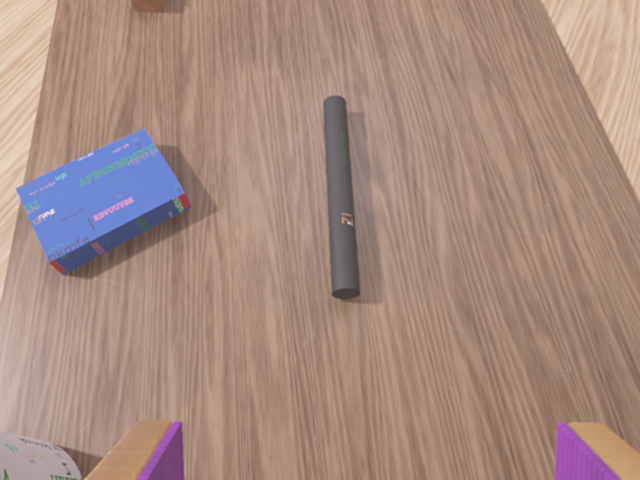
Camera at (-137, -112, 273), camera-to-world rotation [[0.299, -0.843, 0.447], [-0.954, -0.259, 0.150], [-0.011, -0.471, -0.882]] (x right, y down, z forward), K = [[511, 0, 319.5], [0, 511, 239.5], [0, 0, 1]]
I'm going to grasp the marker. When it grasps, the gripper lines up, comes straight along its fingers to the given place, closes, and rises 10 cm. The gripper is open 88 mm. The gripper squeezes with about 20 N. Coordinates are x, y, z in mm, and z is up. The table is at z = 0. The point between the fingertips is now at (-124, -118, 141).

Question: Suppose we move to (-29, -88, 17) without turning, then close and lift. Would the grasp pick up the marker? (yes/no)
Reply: no

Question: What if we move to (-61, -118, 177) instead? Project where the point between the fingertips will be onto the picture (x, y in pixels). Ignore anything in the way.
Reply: (449, 164)
